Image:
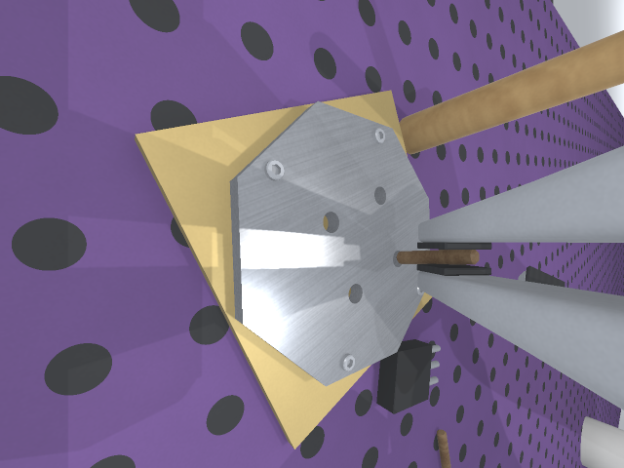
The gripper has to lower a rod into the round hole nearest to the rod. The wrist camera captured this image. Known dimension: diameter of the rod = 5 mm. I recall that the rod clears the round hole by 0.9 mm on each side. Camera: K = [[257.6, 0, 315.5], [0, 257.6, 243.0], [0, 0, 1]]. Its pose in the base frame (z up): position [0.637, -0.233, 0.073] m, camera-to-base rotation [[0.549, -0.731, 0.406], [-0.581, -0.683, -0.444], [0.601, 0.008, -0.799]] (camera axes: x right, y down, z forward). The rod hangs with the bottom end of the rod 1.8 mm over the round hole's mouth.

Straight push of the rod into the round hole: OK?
No. Tilt the rod's rear end 4° toward the bottom of the picture, pivoting on its tip. Shift the rod 2.0 mm away from the viewer. Then slide it straight in.
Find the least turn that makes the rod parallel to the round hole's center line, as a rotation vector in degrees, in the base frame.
[3, -2, 0]
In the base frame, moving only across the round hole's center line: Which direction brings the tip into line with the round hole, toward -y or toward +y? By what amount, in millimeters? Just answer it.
-y, 1.9 mm
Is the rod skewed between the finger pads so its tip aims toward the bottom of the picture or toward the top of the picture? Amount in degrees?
down, 4°
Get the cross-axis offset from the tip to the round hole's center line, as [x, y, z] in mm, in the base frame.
[0.9, -1.9, 0.0]
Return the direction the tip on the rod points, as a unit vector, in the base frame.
[-0.04, -0.05, -1.00]
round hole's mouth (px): (398, 258)
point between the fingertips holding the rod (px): (436, 256)
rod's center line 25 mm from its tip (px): (466, 256)
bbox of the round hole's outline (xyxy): [392, 250, 403, 267]
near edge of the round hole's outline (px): (392, 258)
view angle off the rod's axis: 55°
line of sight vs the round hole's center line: 55°
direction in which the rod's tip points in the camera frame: [-0.60, 0.05, 0.80]
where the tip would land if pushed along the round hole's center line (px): (395, 257)
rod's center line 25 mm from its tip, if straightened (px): (467, 261)
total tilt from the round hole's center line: 4°
